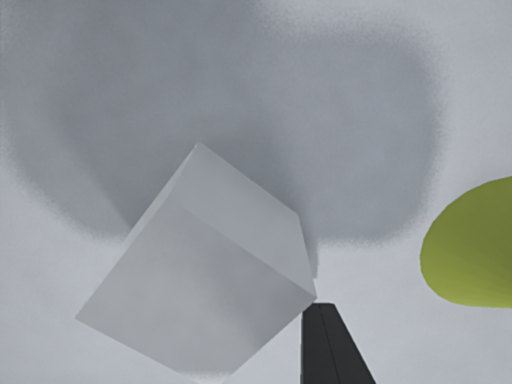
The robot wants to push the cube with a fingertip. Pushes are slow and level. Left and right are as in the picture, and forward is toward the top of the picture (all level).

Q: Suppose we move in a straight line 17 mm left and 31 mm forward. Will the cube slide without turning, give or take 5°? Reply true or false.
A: false
